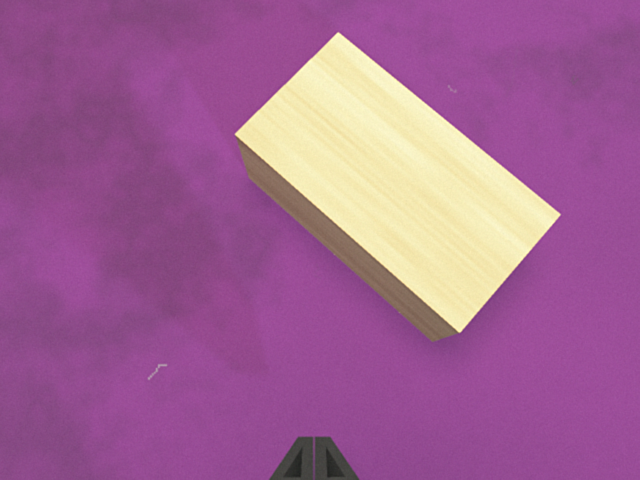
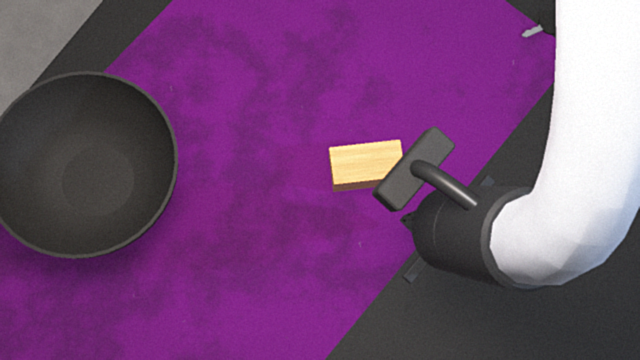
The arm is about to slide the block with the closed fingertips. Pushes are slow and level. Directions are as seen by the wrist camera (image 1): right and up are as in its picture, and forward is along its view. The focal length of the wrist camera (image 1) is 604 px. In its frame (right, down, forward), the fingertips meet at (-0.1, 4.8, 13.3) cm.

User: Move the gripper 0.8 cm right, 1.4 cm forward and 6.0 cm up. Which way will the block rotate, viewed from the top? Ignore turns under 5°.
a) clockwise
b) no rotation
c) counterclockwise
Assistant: a

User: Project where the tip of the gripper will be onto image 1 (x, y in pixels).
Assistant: (349, 191)

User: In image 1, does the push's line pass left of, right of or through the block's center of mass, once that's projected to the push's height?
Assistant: Left of it
